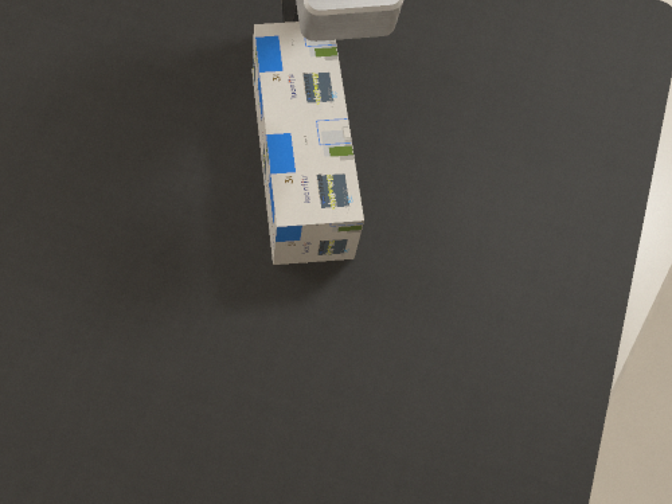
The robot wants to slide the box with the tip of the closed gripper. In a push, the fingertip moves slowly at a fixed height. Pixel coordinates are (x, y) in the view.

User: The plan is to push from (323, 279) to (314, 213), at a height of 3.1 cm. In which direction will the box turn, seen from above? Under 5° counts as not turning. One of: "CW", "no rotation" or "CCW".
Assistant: no rotation
